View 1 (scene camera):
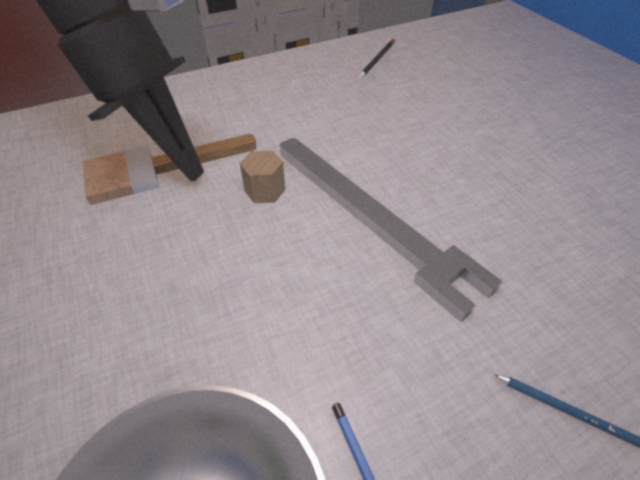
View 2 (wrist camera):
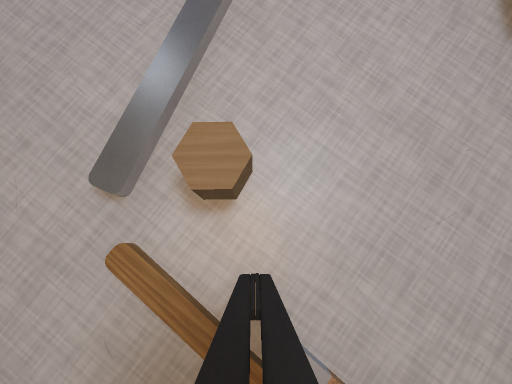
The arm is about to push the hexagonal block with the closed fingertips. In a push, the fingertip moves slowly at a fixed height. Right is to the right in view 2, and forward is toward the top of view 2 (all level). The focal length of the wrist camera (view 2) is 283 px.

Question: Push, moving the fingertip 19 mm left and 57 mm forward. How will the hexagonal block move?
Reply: It slides along with almost no turn.

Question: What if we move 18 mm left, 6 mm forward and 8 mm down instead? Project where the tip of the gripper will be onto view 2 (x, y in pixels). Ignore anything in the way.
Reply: [225, 267]

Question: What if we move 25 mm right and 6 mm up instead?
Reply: [297, 279]
